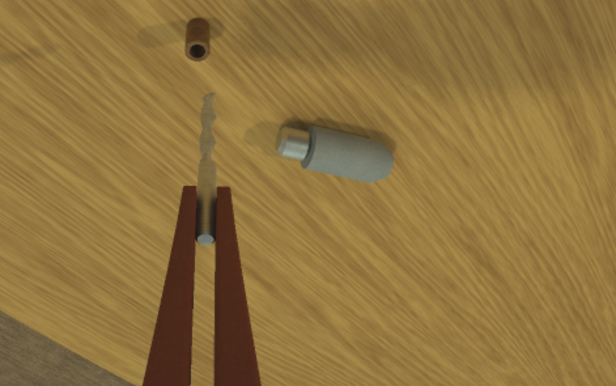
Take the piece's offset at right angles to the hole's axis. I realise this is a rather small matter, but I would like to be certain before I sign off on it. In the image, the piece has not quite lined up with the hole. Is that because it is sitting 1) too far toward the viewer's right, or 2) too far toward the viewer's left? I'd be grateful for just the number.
1

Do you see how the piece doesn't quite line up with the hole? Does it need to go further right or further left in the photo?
It needs to go further left.

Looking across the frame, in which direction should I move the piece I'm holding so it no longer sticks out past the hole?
To the left.

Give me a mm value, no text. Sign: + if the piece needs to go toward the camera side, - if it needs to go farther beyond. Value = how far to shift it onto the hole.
-5
